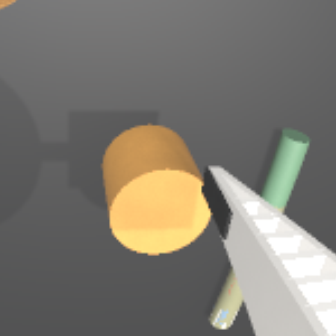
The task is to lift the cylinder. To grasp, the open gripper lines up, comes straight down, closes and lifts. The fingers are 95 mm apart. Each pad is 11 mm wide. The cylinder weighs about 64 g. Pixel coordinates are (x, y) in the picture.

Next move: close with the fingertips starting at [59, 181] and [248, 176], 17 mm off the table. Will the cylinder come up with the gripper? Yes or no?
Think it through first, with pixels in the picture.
Way in: clear.
The fingers overlap it by 26 mm from their tips.
Width at the pads: 45 mm
Once gripped, the pads press on it head-on.
Weight: about 64 g
Center of mass: [153, 187], 1 mm horizontally from the middle of where it's gripped
The pads can hold that.
Answer: Yes
